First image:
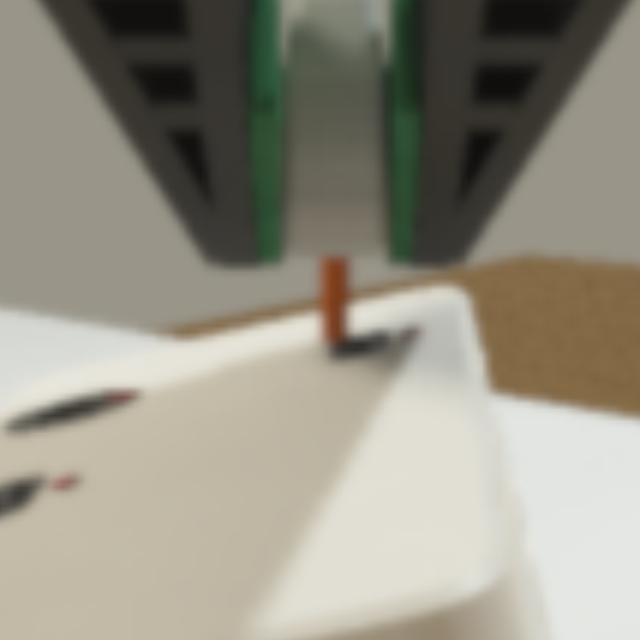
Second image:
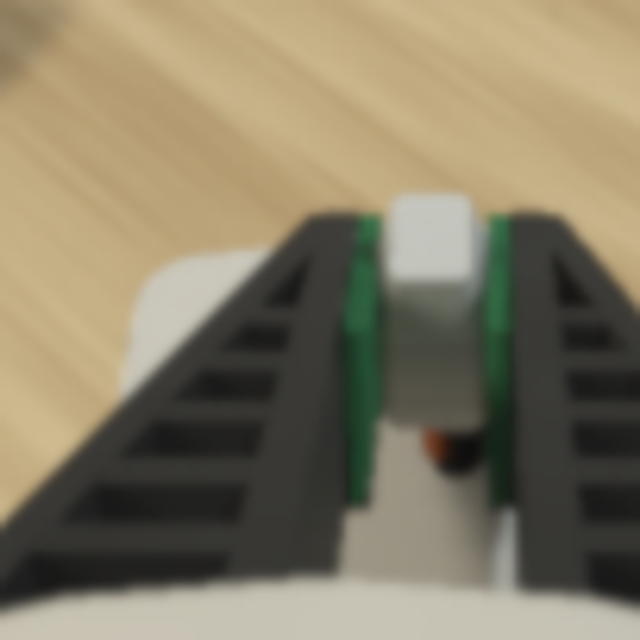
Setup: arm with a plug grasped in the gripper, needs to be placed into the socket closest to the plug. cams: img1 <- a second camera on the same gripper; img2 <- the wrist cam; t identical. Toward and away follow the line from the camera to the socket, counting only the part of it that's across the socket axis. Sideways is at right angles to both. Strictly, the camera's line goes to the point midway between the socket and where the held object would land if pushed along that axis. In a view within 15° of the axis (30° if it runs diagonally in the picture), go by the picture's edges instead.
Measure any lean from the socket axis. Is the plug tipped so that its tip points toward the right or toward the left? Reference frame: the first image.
Its tip points toward the left.

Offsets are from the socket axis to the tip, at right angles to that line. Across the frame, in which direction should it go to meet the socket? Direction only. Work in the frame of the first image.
right
